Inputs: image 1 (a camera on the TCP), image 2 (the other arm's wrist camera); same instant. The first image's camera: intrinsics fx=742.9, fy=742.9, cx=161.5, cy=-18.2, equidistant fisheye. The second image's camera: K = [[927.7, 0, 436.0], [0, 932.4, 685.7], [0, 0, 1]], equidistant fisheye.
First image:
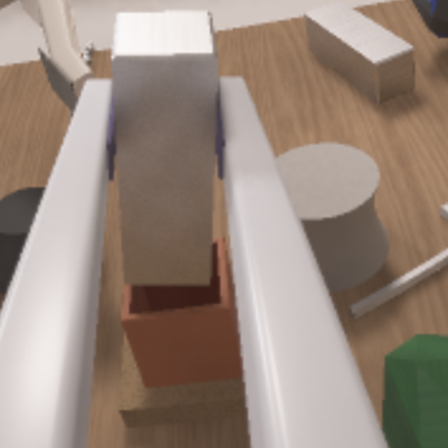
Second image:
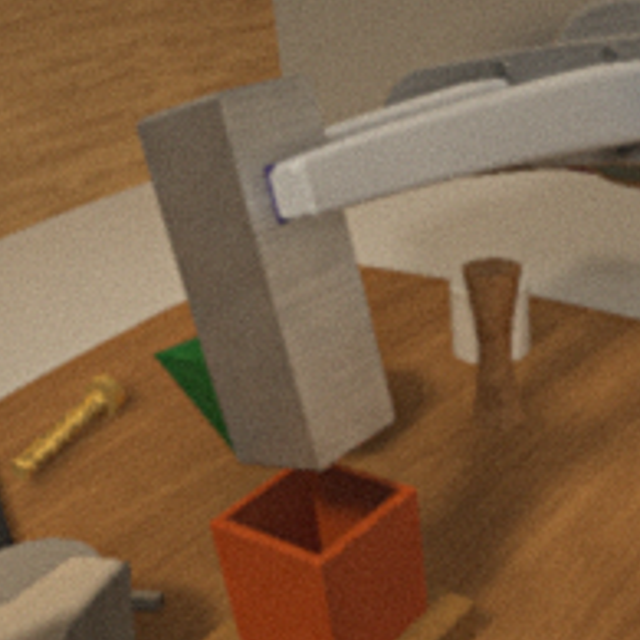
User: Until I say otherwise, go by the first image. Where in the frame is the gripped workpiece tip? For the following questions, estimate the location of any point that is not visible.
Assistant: (167, 258)
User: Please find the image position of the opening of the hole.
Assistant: (174, 277)
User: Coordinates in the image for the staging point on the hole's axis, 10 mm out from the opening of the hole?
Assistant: (168, 253)
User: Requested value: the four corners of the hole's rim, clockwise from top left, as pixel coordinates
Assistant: (133, 253), (217, 241), (221, 303), (128, 314)
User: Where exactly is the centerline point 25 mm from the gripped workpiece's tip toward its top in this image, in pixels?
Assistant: (166, 189)
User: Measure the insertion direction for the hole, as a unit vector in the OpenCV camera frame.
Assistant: [0.19, 0.91, 0.36]
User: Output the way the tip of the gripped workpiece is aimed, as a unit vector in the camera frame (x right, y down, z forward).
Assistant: [0.01, 0.92, 0.39]
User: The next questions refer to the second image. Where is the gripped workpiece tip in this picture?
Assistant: (317, 444)
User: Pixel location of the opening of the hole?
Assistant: (312, 503)
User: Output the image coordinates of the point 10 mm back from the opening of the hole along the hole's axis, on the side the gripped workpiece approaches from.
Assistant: (305, 461)
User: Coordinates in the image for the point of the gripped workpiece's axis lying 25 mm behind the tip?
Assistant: (284, 327)
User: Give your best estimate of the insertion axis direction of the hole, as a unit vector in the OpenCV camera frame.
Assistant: [0.06, 0.71, 0.70]
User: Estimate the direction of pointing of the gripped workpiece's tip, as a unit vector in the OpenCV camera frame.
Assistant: [0.20, 0.78, 0.59]
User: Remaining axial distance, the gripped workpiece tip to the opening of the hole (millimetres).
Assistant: 11.8 mm
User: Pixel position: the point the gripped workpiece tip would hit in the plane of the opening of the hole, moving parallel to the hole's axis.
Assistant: (325, 494)
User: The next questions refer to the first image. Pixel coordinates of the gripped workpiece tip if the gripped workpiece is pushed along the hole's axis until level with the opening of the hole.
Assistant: (174, 286)
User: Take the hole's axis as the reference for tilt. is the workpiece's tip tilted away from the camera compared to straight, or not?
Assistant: yes
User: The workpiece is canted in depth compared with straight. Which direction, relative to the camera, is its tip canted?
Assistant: Away from the camera
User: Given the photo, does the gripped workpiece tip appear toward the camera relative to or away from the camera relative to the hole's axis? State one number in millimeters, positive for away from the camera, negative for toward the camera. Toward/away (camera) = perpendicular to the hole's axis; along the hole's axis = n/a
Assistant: -3.9
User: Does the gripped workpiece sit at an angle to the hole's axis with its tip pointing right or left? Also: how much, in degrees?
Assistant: 10 deg left
